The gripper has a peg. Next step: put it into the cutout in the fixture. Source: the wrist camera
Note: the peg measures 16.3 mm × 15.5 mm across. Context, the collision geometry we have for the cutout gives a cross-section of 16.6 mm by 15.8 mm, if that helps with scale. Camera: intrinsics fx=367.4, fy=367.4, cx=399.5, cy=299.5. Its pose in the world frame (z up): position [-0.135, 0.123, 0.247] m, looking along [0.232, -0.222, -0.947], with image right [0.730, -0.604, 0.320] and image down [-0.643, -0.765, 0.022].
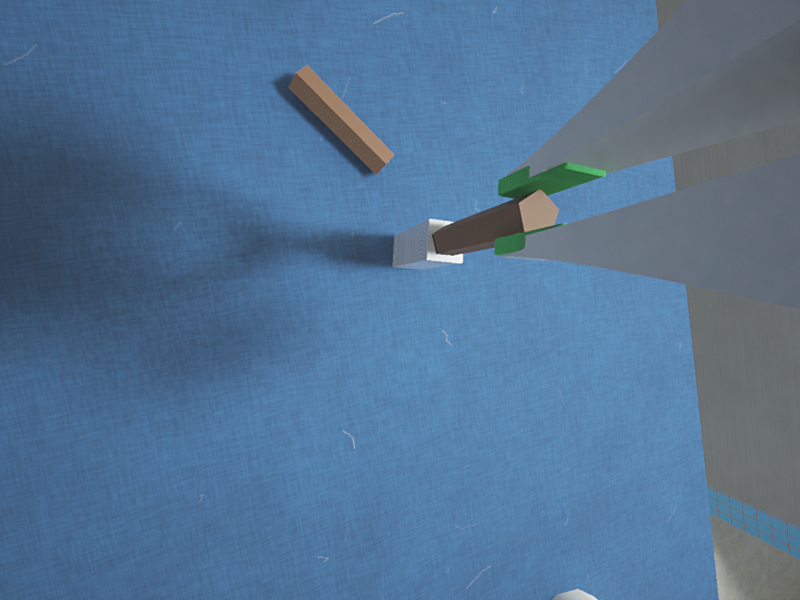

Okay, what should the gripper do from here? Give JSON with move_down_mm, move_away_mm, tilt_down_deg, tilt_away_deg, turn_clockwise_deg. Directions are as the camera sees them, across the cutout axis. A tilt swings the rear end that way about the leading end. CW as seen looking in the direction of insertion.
{"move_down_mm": 0.0, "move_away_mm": -0.1, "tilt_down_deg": 0, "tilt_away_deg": 0, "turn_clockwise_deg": 0}

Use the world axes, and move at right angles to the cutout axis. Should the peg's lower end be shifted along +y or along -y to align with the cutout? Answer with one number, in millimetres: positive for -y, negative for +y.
0.0

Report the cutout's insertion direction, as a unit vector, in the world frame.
[0.00, 0.00, -1.00]

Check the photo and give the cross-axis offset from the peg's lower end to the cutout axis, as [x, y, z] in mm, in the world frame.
[-0.1, 0.0, 0.0]

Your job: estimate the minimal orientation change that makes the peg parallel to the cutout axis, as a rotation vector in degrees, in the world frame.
[0, 0, 0]
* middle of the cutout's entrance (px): (446, 241)
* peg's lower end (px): (447, 240)
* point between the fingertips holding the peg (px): (513, 219)
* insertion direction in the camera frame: [-0.32, -0.02, 0.95]
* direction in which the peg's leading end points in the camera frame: [-0.32, -0.02, 0.95]
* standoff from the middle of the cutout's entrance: 1.6 mm
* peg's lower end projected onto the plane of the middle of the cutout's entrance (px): (446, 241)
